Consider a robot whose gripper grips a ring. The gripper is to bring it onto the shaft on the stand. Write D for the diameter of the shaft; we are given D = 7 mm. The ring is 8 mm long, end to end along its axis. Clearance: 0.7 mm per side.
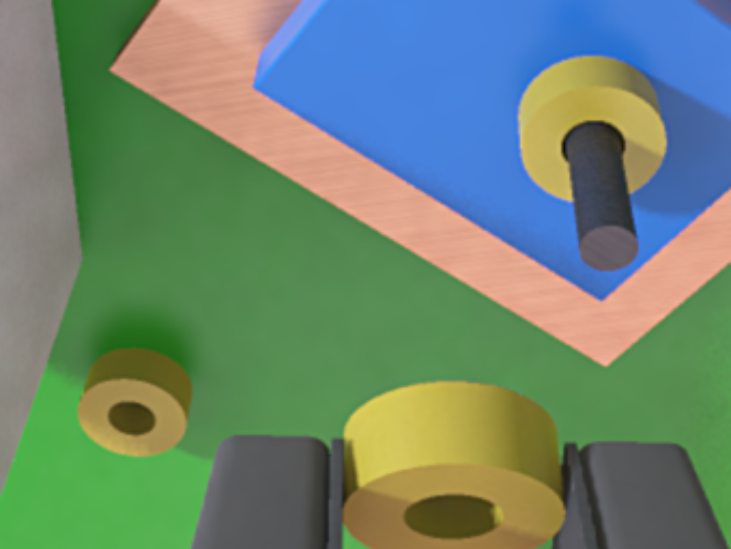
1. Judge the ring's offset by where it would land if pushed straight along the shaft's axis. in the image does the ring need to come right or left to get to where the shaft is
right
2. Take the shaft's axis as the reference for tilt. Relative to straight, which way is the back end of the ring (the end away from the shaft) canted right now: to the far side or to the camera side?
Far side
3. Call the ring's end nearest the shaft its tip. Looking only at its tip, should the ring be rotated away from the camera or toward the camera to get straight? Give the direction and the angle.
Away from the camera, 14°
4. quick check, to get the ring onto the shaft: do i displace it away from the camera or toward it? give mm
away from the camera, 15 mm
